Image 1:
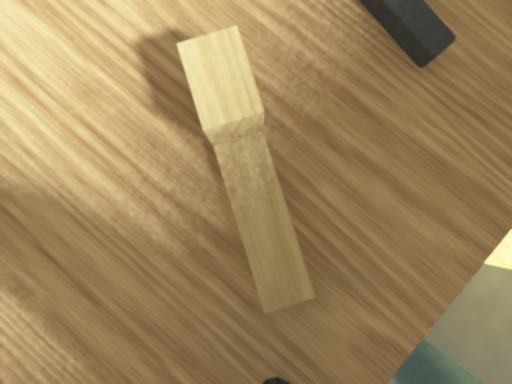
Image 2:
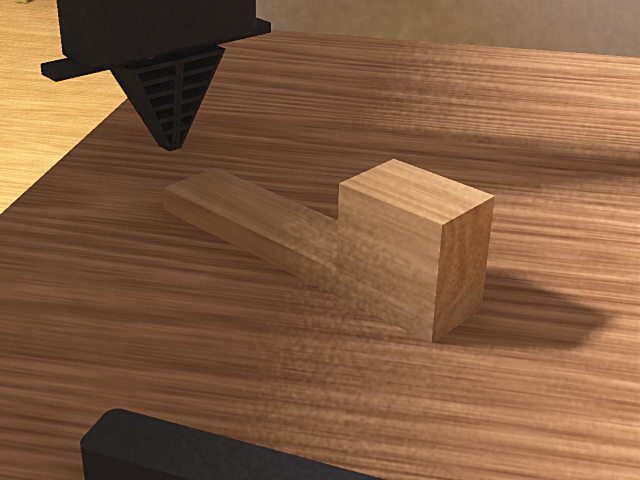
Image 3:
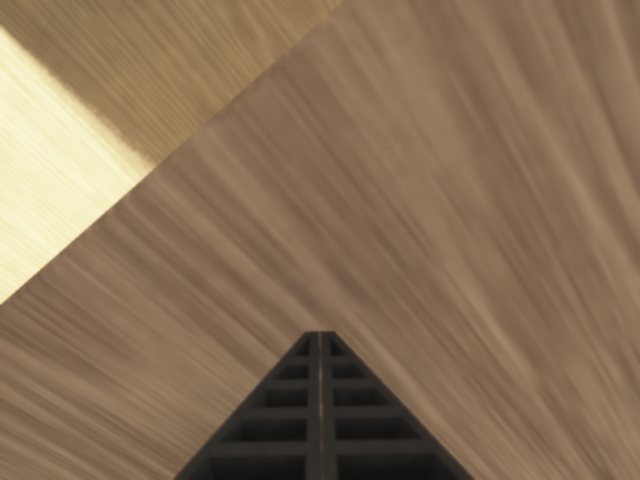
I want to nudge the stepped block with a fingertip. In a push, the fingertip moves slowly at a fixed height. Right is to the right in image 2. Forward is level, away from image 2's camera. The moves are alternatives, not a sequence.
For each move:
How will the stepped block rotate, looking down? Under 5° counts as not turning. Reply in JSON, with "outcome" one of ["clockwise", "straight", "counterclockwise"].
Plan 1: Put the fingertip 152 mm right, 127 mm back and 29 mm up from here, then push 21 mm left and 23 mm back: {"outcome": "clockwise"}
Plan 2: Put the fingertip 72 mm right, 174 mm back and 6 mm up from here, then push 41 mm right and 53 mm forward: {"outcome": "counterclockwise"}
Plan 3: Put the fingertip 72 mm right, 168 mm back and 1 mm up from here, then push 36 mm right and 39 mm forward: {"outcome": "counterclockwise"}
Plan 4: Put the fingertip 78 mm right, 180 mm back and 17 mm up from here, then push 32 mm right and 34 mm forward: {"outcome": "counterclockwise"}
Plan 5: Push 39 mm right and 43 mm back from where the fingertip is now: {"outcome": "straight"}
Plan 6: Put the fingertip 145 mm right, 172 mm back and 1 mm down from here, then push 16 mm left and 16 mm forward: {"outcome": "straight"}
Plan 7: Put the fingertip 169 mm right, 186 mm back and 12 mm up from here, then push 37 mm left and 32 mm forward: {"outcome": "straight"}
